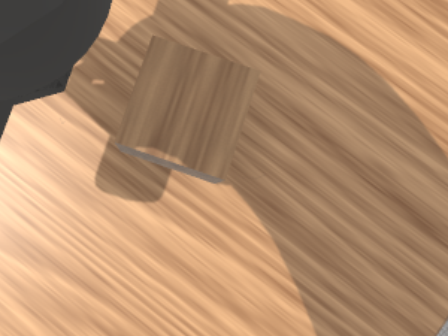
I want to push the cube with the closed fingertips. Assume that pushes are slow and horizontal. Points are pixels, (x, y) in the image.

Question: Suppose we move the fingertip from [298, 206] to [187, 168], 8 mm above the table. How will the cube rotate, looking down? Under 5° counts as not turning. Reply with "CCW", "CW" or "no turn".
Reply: CW
